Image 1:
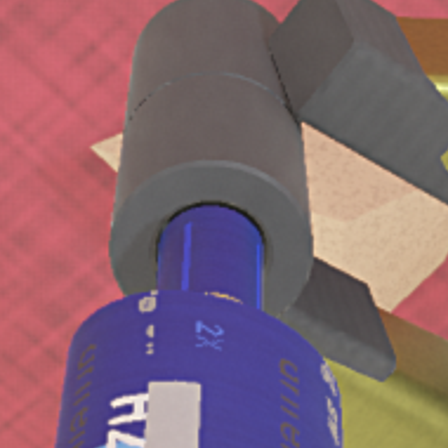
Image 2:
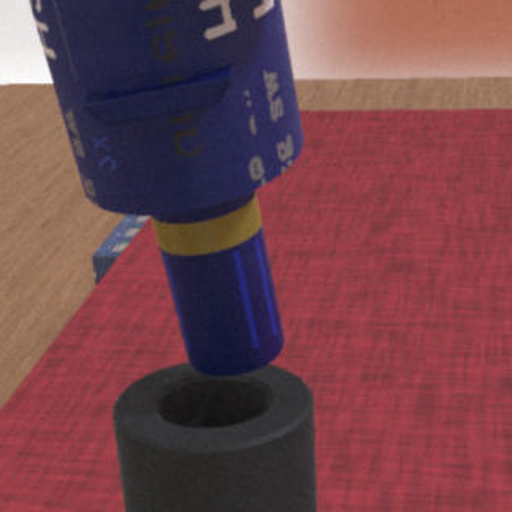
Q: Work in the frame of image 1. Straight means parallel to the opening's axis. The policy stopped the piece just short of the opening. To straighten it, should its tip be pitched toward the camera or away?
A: Its tip should be pitched away from the camera.
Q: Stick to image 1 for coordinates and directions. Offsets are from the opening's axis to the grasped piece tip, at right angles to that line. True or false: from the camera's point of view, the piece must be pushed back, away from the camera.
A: True
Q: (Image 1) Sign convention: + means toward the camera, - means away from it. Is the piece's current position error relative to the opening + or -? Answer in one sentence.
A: The error is +.
